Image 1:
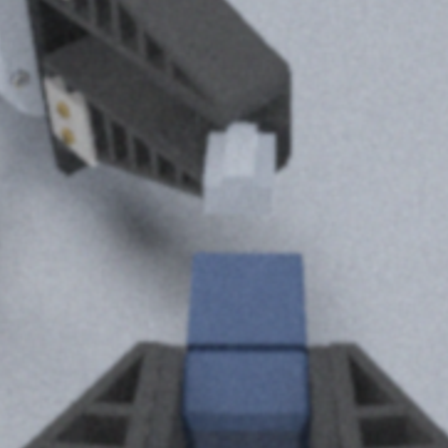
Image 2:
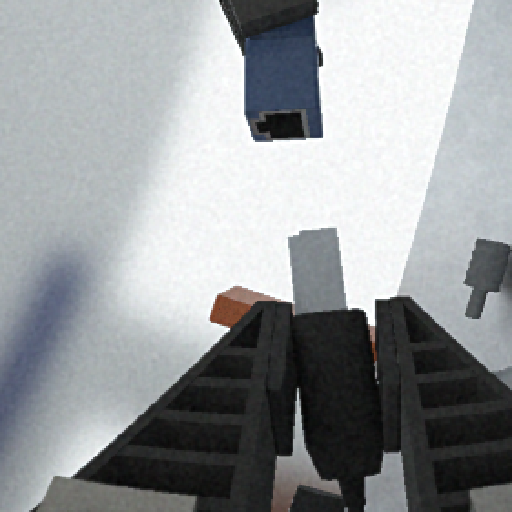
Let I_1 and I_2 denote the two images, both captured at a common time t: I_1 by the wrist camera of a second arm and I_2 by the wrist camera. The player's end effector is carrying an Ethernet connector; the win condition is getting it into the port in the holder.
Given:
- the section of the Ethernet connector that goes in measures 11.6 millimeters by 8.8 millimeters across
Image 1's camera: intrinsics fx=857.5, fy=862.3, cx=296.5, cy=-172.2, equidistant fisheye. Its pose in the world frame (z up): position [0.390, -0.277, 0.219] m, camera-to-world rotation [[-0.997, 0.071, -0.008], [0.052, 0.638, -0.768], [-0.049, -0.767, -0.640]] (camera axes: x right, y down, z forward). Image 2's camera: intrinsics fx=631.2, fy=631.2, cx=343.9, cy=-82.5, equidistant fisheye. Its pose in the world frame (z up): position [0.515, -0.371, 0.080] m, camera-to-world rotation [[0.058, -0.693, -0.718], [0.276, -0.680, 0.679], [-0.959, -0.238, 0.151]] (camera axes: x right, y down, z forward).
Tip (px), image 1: (238, 200)
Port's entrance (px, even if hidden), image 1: (249, 285)
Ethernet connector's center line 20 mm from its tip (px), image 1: (243, 130)
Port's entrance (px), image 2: (285, 125)
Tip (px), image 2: (319, 235)
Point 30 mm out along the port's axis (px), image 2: (291, 272)
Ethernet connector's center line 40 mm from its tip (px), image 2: (347, 453)
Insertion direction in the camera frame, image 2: [-0.08, -0.72, 0.69]
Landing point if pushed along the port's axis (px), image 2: (312, 119)
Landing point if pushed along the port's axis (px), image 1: (235, 308)

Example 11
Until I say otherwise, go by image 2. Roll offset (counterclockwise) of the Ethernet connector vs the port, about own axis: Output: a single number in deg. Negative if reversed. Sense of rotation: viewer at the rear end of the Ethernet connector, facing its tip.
0

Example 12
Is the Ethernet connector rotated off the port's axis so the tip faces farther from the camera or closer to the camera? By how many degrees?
Closer, 1°

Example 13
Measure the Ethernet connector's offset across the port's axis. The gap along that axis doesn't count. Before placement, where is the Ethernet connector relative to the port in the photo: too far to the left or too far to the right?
It's too far to the right.

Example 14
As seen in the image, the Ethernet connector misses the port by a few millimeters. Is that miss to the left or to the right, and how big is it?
To the right, 5 mm

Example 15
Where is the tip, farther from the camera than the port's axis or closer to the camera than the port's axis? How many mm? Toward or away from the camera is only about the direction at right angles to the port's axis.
Closer, 2 mm

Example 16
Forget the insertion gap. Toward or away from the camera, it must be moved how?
Away from the camera

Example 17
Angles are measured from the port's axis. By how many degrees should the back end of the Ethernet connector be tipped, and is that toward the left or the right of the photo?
3°, toward the left.

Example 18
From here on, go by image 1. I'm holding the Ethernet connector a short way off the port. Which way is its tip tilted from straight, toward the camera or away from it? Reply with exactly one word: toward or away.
toward

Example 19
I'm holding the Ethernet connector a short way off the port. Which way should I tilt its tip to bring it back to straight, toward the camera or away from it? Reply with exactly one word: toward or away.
away

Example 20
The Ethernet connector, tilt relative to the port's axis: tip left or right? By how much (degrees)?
Left, 1°

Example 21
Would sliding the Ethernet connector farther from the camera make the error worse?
Yes
